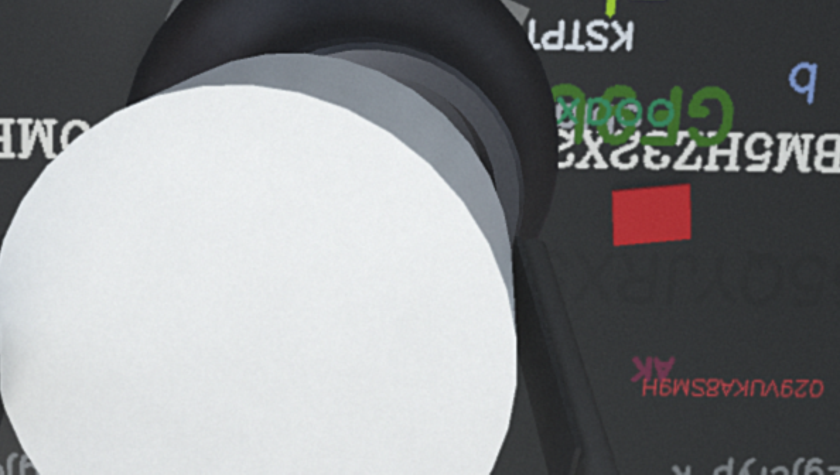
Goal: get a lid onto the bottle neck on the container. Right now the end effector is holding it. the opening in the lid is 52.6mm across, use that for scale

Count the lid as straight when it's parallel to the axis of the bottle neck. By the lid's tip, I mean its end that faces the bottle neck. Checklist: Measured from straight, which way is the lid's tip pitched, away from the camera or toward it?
The tip is pitched 4.1° away from the camera.

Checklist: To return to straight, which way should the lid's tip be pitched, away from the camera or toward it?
The tip should be pitched 4.1° toward the camera.

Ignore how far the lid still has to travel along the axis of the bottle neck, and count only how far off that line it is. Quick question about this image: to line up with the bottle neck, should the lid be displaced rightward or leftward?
It should be displaced rightward.

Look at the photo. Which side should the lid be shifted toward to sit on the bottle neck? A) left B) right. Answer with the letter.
B

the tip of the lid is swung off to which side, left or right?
right

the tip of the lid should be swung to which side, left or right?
left

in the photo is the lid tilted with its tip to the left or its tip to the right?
right
